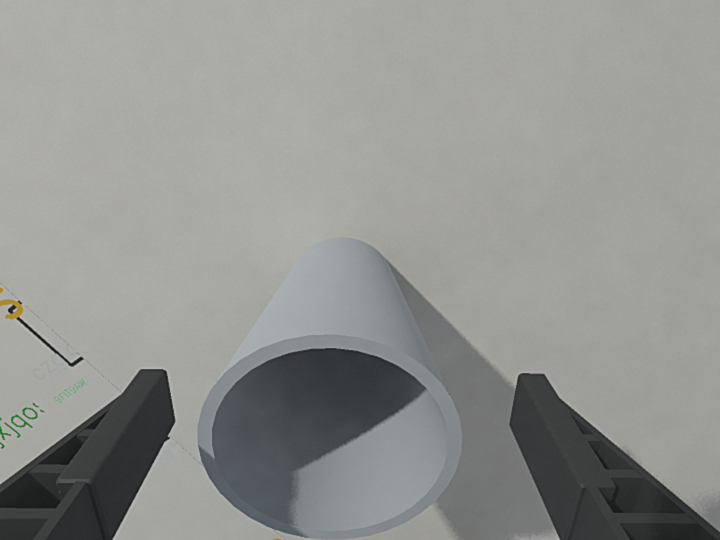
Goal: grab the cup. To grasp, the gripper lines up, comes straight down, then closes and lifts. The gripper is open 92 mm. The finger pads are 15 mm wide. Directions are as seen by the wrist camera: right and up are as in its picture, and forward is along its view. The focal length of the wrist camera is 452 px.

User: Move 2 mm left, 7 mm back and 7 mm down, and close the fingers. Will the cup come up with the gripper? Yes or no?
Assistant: Yes

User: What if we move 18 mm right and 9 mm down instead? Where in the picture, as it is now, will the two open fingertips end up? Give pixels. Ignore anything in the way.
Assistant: (238, 431) and (578, 434)

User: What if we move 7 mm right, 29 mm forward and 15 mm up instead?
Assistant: (230, 325) and (505, 328)

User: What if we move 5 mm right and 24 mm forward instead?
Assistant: (218, 375) and (502, 378)

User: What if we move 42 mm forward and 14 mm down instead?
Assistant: (220, 402) and (473, 405)
